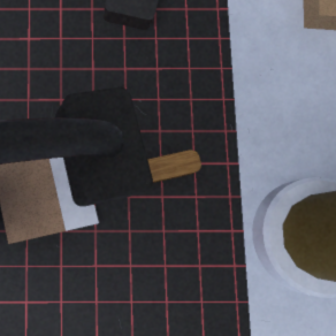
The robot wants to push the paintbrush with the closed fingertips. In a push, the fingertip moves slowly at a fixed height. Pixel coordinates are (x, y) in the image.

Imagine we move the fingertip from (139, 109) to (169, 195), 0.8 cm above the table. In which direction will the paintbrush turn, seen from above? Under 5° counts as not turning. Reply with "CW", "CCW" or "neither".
CW
